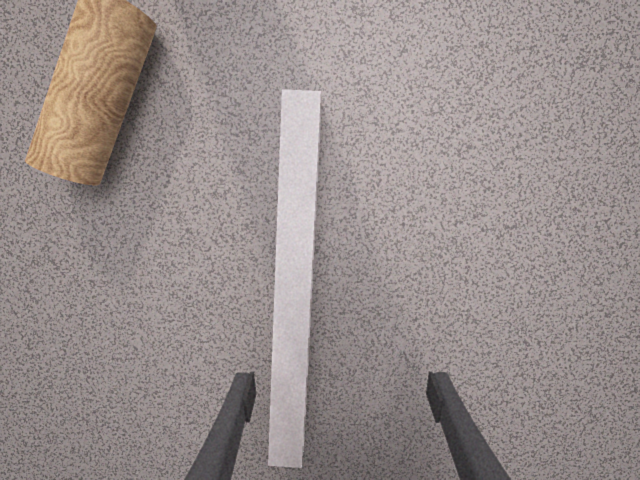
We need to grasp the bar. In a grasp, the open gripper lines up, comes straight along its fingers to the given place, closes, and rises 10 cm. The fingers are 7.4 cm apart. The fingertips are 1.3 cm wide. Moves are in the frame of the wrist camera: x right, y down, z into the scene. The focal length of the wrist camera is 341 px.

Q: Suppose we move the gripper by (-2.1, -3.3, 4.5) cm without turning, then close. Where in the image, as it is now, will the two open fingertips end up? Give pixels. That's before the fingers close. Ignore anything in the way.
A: (234, 290) and (365, 290)

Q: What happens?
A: It's held firmly, and lifts cleanly.
